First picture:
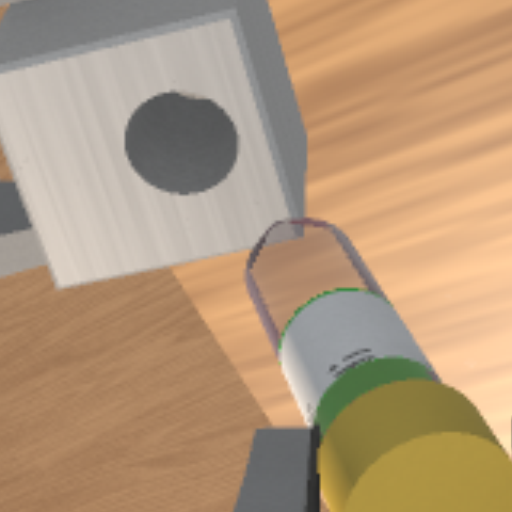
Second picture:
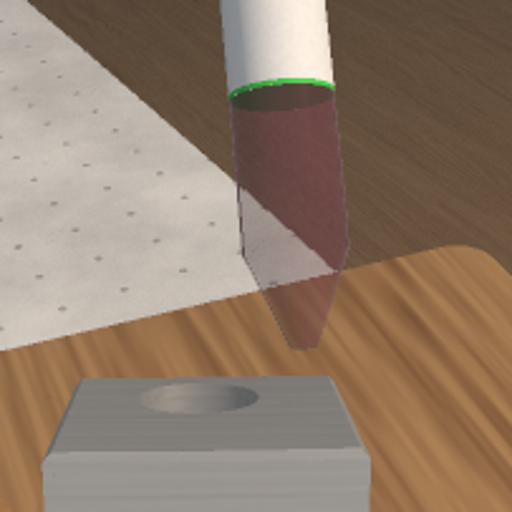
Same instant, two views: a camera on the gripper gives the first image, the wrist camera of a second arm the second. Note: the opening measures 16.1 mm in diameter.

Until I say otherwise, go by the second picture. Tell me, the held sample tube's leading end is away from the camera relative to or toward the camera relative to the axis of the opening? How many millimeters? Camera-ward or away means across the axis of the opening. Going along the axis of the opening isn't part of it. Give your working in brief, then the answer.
The second picture: tip at (303, 348), opening at (198, 397)
The first picture: tip at (281, 232), opening at (181, 143)
Let g be the gap along the axis, d the offset away from the second picture's camera, and s the offset to the right in the second picture
s ≈ 14.3 mm
In the second picture it looks 6.6 mm out along the axis: 0.97 g + 0.24 d - 0.01 s = 6.6
In the first picture it looks 16.0 mm across the axis (right is positive): 0.91 d + 0.41 s = 16.0
Solving: g = 4.2 mm, d = 11.1 mm
Final answer: Away, 11.1 mm
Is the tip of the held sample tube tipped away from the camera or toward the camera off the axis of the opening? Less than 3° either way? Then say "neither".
Toward
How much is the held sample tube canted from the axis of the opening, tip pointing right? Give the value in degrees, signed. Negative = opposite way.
4
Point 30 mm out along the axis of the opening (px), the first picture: (159, 253)
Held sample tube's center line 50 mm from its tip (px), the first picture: (373, 402)
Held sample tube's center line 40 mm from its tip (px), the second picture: (279, 71)
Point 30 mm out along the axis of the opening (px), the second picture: (194, 167)
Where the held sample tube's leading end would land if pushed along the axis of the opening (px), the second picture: (303, 377)
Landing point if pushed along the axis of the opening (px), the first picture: (281, 218)
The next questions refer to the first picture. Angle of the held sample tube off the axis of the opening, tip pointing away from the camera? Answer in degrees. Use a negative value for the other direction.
9
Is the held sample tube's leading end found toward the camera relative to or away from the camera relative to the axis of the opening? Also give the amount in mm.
Away, 9.7 mm
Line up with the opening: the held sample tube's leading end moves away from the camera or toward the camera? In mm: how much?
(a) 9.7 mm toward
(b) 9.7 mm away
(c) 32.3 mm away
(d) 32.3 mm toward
a
